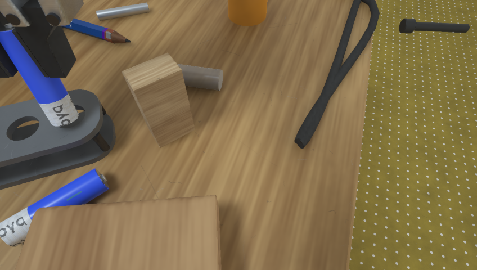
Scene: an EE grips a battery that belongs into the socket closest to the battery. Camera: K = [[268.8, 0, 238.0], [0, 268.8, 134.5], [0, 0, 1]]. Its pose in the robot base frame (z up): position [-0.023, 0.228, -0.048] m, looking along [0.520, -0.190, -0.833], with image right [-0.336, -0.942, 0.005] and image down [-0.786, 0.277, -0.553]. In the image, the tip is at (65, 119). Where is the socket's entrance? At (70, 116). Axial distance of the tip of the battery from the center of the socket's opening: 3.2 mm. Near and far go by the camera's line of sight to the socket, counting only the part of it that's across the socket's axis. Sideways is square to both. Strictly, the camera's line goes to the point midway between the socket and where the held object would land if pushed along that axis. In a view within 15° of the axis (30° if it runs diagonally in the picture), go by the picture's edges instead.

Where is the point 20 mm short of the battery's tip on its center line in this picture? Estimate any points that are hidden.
(47, 87)
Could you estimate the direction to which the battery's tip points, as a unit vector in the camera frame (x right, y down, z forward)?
[0.09, 0.79, 0.60]
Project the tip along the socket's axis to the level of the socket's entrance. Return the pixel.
(68, 122)
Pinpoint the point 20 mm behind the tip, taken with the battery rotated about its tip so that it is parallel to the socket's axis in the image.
(44, 95)
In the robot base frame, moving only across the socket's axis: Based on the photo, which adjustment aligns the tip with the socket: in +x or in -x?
+x
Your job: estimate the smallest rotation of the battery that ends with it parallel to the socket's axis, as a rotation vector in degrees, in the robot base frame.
[-1, -20, 0]
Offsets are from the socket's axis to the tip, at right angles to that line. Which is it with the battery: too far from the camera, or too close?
Too close to the camera, 3.9 mm.
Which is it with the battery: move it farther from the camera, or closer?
Move it farther from the camera, 3.9 mm.
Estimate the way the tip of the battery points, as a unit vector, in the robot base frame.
[-0.34, 0.02, -0.94]
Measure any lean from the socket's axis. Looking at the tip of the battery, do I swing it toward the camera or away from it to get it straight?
Away
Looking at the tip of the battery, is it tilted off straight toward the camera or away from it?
Toward
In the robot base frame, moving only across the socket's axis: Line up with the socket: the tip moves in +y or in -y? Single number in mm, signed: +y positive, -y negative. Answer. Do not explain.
-0.7
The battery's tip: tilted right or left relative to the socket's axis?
Left
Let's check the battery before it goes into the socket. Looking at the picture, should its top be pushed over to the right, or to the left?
Left
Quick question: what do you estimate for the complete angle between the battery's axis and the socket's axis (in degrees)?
20°
